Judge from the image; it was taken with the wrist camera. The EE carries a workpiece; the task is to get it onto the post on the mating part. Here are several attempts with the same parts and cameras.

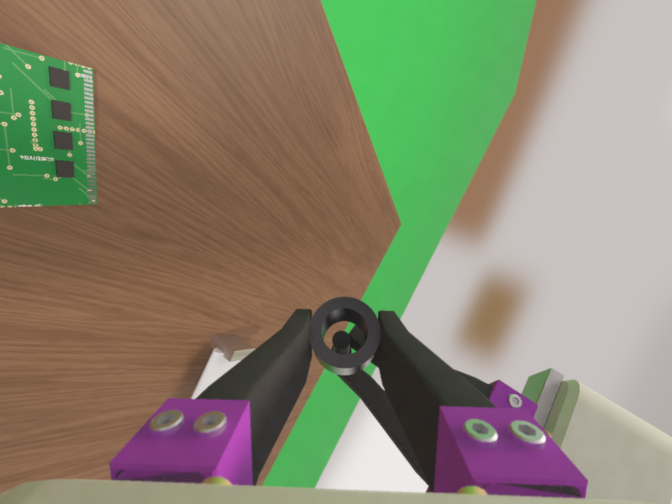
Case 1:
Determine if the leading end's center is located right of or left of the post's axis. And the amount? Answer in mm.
right, 1.3 mm
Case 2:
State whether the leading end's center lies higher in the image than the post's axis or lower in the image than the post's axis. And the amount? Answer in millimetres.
lower, 3.9 mm
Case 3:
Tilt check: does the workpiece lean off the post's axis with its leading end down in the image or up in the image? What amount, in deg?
0 deg
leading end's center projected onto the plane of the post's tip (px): [344, 348]
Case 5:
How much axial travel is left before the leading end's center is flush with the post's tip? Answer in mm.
Unclear from nearly end-on: about 8 to 24 mm. A look from the side would settle it.

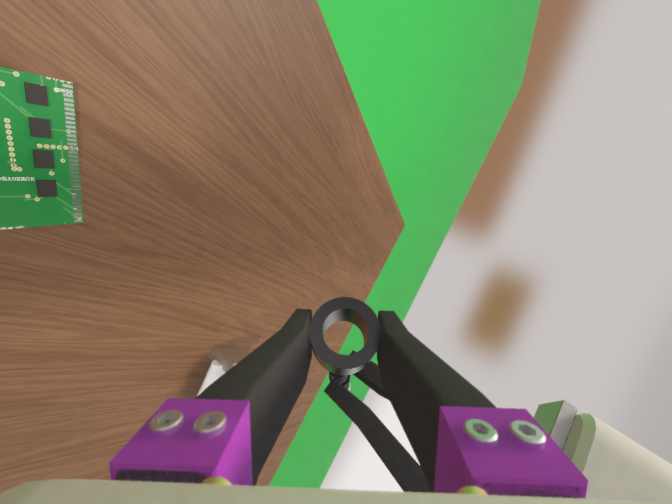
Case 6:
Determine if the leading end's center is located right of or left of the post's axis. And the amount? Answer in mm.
right, 2.8 mm
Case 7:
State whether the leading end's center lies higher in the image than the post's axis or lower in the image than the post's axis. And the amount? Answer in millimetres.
higher, 9.4 mm
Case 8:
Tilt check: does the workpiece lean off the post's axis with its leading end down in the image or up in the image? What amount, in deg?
0 deg
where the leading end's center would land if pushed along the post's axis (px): [343, 346]
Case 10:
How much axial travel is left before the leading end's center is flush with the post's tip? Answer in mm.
Unclear from nearly end-on: about 5 to 21 mm. A look from the side would settle it.

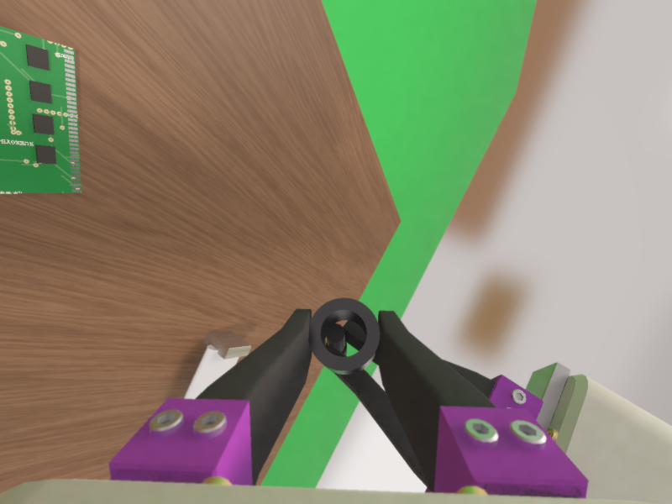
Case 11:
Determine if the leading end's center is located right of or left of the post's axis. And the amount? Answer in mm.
right, 4.7 mm
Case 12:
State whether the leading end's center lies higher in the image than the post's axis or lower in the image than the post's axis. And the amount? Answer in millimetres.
lower, 4.4 mm
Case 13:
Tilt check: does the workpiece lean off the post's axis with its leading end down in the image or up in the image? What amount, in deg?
up, 3 deg
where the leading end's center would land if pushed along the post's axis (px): [345, 342]
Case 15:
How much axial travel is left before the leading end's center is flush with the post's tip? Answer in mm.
Unclear from nearly end-on: about 0 to 14 mm. A look from the side would settle it.

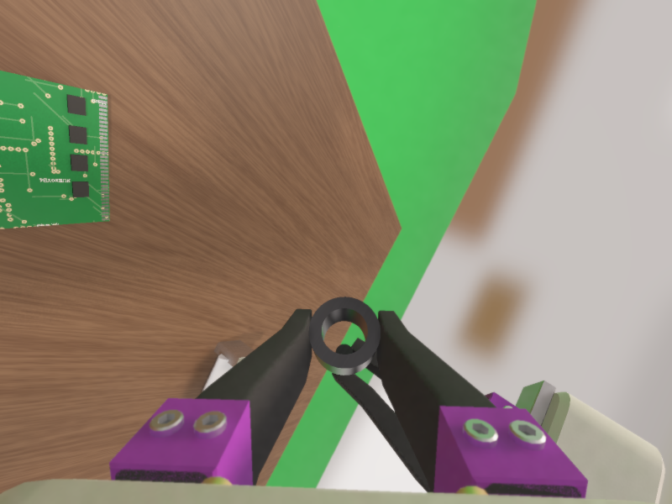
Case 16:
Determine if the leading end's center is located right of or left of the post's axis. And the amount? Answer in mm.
0.0 mm
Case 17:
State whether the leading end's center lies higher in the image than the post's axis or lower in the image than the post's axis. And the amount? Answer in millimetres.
0.0 mm
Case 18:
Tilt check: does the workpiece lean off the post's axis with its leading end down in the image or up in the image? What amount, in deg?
0 deg
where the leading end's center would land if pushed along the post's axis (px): [344, 352]
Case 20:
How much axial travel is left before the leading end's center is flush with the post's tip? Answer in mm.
Unclear from nearly end-on: about 18 to 35 mm. A look from the side would settle it.

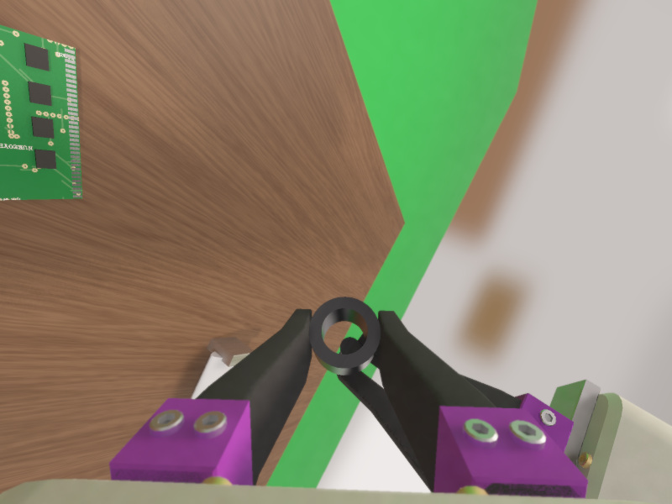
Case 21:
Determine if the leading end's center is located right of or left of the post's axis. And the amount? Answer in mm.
left, 2.4 mm
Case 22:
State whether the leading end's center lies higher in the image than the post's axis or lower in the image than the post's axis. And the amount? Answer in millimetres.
higher, 2.4 mm
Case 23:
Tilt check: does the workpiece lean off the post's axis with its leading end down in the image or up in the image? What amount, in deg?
0 deg
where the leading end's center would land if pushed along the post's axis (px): [344, 341]
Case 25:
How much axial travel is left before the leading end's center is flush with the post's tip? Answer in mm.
Unclear from nearly end-on: about 0 to 10 mm. A look from the side would settle it.

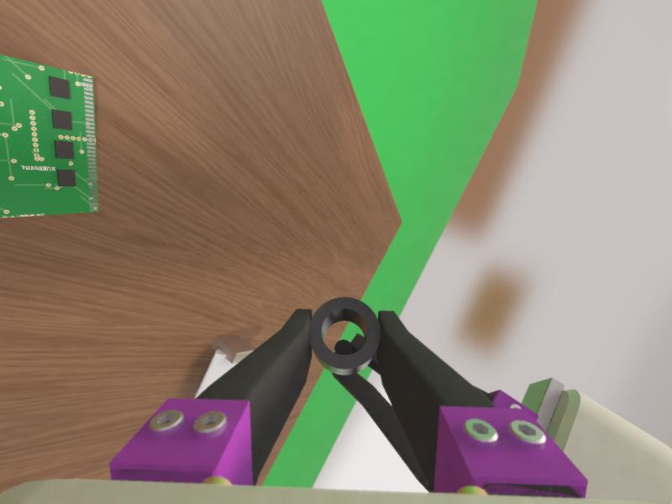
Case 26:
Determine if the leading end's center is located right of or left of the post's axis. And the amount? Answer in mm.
right, 0.4 mm
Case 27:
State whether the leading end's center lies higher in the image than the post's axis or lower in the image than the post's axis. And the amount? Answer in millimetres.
0.0 mm
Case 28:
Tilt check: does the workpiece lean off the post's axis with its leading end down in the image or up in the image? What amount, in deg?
0 deg
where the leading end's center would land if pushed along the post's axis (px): [344, 348]
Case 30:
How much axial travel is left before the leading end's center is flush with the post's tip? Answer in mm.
Unclear from nearly end-on: about 11 to 27 mm. A look from the side would settle it.

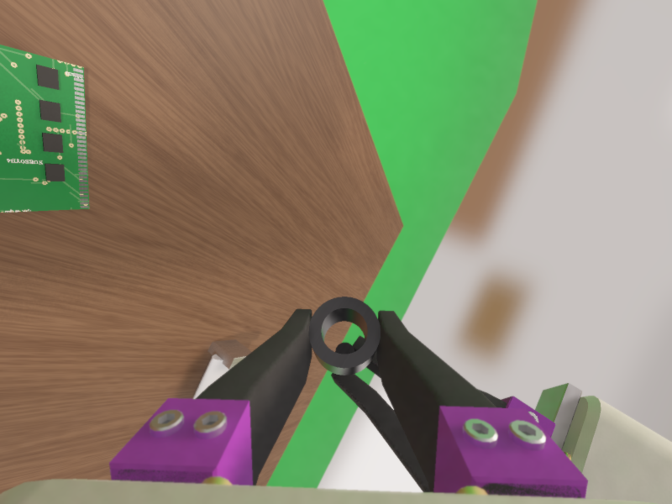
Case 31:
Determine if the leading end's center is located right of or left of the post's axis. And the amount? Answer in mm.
left, 0.1 mm
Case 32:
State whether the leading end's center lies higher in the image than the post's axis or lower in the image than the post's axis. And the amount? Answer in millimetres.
higher, 2.8 mm
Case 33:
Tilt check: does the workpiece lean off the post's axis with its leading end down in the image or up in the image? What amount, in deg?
0 deg
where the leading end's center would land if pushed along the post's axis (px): [344, 345]
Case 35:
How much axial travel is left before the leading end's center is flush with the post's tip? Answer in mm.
Unclear from nearly end-on: about 3 to 18 mm. A look from the side would settle it.

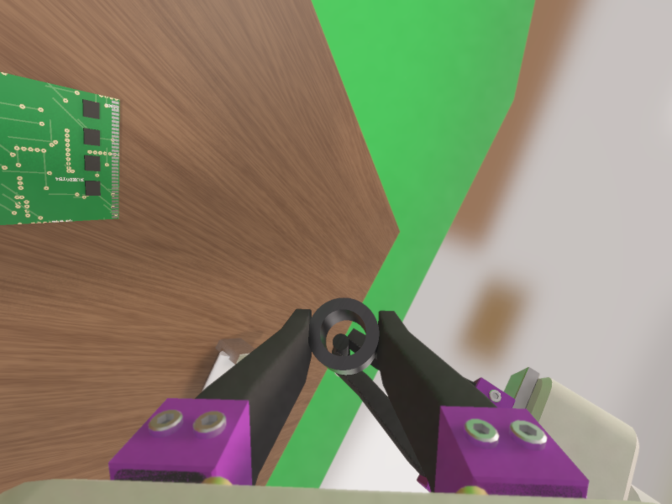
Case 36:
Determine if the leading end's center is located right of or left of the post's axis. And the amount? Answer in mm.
right, 2.6 mm
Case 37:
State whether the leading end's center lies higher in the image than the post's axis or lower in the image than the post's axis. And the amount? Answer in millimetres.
lower, 7.2 mm
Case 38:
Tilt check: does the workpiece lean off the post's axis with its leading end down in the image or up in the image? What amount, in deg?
up, 4 deg
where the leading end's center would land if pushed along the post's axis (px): [345, 355]
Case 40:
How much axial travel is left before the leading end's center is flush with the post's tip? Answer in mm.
Unclear from nearly end-on: about 24 to 42 mm. A look from the side would settle it.
